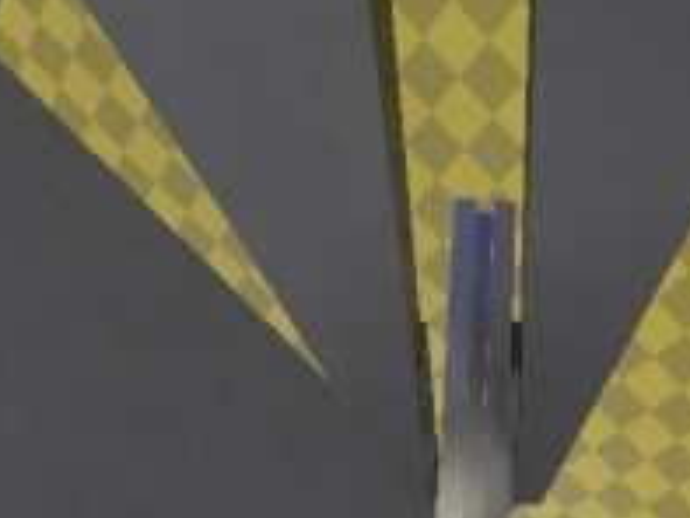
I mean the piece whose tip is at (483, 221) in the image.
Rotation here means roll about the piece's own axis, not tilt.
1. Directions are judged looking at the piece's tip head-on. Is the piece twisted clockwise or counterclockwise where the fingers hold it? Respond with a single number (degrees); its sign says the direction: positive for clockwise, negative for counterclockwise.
-4
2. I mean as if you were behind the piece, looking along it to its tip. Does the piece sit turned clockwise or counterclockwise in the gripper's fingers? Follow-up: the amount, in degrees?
4 deg clockwise
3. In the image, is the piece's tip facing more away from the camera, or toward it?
Away
